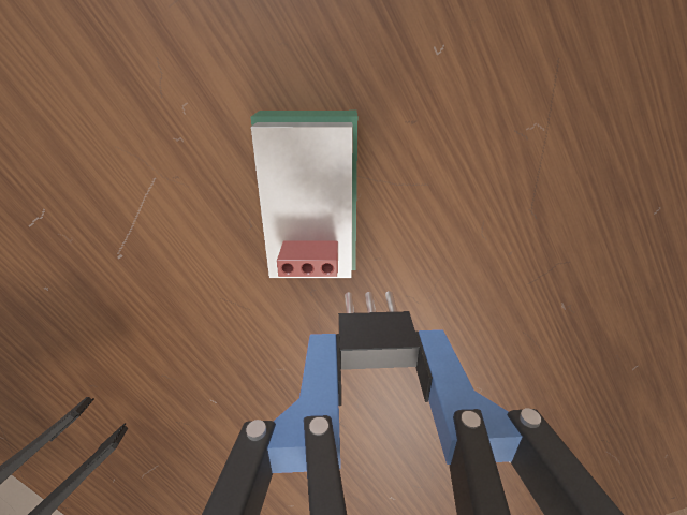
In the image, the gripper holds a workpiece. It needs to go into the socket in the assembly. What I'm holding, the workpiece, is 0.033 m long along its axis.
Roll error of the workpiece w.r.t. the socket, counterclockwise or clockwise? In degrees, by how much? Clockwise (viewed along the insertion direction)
0°
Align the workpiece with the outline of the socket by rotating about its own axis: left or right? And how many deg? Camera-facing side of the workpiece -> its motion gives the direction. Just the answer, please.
0°
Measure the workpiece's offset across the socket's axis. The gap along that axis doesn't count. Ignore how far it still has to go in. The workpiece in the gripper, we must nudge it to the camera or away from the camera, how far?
To the camera, 7 mm.
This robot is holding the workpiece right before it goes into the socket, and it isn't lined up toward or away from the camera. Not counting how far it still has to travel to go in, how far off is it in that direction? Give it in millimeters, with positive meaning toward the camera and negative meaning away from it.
-7 mm
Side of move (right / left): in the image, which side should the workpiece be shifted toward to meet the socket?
Left
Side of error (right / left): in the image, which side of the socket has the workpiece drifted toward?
Right
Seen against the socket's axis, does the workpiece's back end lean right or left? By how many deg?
right, 3°
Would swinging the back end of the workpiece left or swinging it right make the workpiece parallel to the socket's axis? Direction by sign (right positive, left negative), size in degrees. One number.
-3
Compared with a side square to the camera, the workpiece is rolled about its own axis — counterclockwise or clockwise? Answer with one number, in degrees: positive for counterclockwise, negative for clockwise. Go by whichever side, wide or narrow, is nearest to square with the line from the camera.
-9
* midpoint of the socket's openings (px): (307, 268)
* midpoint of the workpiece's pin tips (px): (368, 294)
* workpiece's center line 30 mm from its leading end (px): (378, 351)
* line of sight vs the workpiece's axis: 38°
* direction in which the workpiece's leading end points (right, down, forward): [-0.05, -0.52, 0.85]
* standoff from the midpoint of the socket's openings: 7 mm
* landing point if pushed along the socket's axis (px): (368, 285)
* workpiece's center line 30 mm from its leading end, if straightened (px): (373, 348)
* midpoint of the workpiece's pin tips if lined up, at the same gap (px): (305, 278)
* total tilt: 4°
